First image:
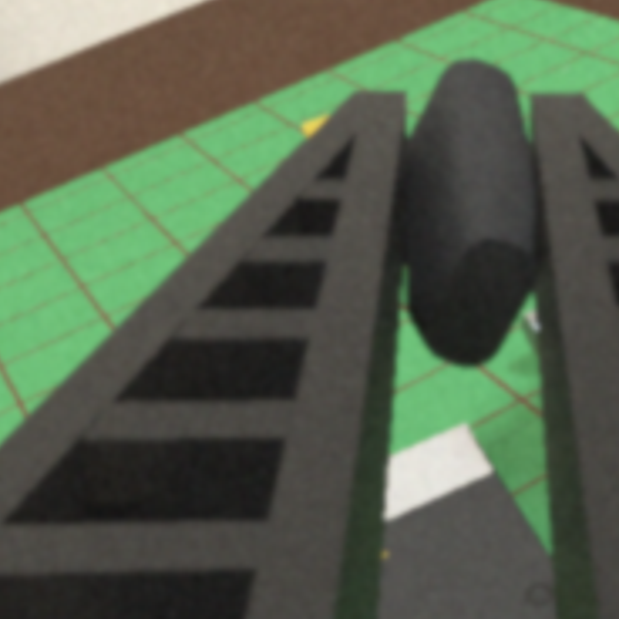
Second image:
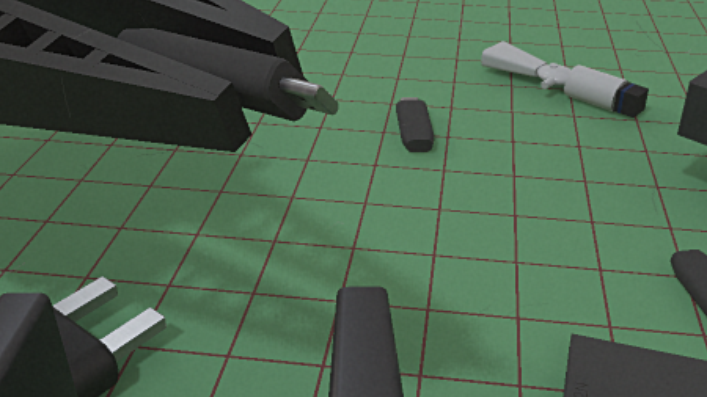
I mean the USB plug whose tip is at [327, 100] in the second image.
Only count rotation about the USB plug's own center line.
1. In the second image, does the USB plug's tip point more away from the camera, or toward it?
Toward

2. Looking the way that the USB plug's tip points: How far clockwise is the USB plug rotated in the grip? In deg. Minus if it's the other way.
25.6

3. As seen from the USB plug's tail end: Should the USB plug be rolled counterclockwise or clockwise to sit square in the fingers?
Counterclockwise

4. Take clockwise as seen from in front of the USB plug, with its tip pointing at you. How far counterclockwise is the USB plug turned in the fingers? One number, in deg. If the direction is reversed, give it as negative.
25.6
